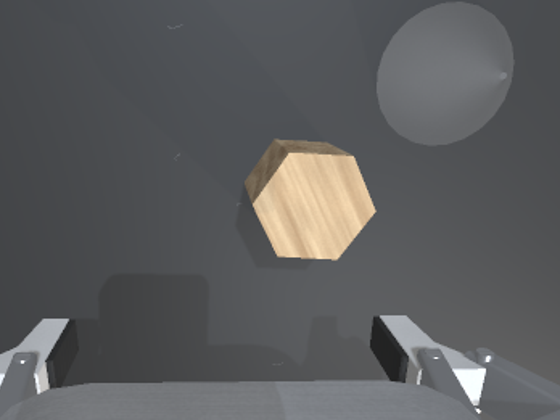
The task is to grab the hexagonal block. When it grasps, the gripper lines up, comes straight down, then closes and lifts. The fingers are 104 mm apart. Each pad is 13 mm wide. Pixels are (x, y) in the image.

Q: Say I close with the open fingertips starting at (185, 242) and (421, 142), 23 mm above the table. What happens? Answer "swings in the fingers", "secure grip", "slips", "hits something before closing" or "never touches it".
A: secure grip
